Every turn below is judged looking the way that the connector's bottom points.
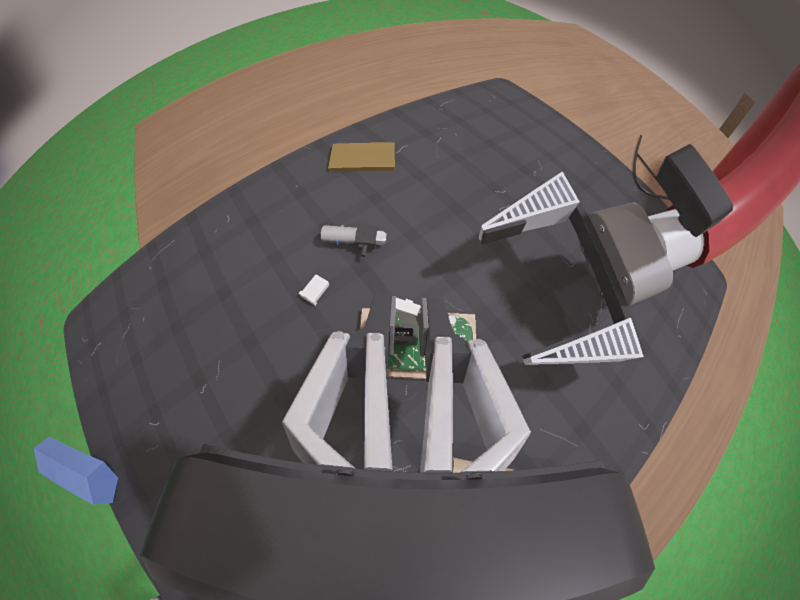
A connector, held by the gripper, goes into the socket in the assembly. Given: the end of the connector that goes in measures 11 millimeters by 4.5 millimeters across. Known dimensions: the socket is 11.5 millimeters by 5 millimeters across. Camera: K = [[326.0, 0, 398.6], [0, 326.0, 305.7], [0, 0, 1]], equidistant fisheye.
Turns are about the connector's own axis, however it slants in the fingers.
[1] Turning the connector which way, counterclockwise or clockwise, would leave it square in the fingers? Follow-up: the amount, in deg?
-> counterclockwise, 20.3°

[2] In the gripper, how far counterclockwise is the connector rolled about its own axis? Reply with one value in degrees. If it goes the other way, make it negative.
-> -20.3
